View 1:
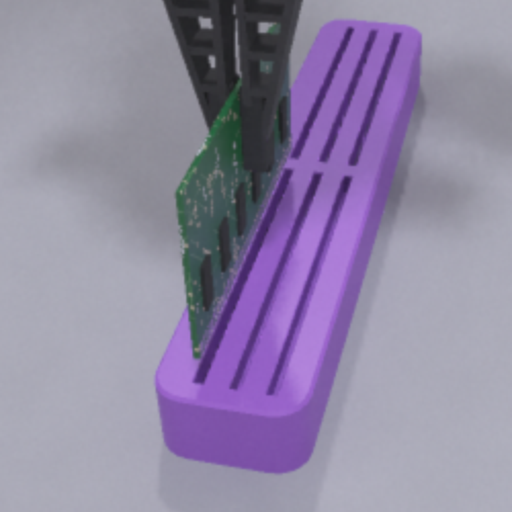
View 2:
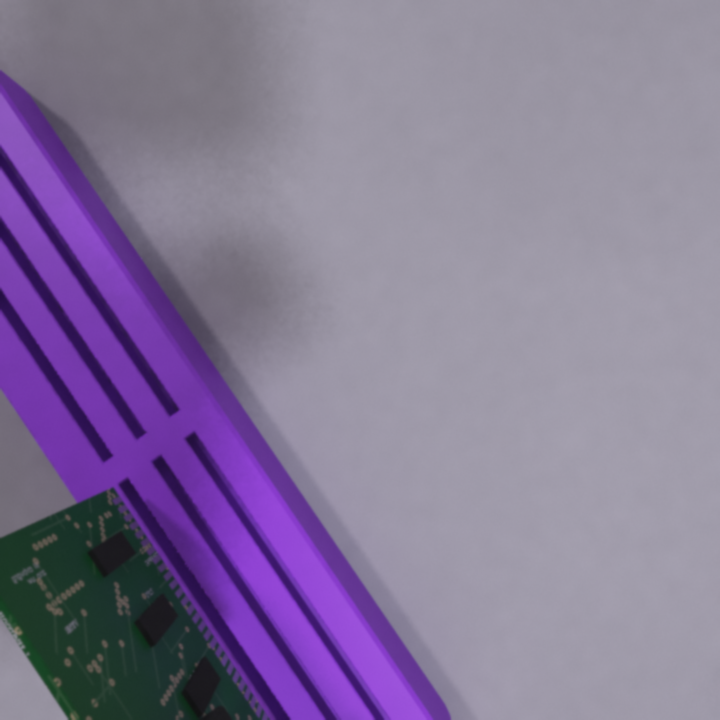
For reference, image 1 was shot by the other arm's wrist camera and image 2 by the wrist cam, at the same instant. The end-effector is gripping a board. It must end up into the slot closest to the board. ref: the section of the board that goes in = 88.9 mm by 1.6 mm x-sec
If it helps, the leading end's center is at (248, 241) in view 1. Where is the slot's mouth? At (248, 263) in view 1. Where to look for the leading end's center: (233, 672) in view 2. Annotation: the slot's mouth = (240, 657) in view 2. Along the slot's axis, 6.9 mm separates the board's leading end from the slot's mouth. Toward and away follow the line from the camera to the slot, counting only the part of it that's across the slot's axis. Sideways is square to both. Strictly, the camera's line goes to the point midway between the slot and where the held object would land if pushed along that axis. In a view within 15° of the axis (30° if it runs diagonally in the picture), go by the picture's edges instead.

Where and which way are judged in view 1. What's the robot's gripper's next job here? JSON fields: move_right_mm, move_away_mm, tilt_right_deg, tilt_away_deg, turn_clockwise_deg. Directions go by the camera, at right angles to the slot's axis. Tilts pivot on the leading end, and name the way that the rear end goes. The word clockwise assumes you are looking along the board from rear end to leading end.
{"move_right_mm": -0.1, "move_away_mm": 0.0, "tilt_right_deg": 0, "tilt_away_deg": 0, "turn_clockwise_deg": 0}
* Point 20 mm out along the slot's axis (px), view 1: (245, 199)
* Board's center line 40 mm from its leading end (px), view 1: (240, 105)
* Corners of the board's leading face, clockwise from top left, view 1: (284, 152), (289, 153), (202, 353), (196, 352)
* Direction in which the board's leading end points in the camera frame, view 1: [0.00, 0.78, 0.63]
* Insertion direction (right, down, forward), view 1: [0.00, 0.78, 0.62]
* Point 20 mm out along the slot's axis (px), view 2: (217, 707)
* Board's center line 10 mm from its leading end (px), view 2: (222, 698)
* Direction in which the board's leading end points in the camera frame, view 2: [0.02, 0.02, 1.00]
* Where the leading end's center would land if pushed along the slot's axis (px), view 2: (241, 656)
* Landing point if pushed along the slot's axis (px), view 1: (249, 263)

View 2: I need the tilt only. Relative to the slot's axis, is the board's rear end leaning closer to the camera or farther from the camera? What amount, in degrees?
0 deg

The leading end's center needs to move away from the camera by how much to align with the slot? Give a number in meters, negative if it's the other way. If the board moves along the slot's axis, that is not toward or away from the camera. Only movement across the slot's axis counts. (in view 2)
0.0001
